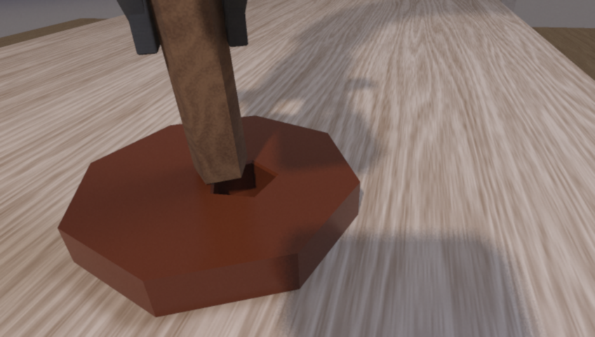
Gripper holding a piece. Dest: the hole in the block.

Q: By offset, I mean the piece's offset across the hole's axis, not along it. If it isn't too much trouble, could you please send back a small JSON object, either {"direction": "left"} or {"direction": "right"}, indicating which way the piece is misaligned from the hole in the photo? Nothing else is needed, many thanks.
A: {"direction": "left"}

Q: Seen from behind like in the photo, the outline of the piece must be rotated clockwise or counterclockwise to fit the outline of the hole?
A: clockwise

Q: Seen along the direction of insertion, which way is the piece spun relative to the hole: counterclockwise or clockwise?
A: It's spun counterclockwise.

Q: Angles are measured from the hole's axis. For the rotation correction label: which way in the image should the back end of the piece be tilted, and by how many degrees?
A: Right, 2°

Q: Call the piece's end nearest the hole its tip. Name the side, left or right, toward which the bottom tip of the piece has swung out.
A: right

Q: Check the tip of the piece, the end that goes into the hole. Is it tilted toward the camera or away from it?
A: Away from it

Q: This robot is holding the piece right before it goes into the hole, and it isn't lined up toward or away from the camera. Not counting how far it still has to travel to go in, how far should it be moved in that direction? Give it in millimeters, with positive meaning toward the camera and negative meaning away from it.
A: +7.3 mm

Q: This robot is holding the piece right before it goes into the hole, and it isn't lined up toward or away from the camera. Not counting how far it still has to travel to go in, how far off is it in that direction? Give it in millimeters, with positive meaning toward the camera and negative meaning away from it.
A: -7.3 mm

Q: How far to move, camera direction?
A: 7.3 mm toward the camera.
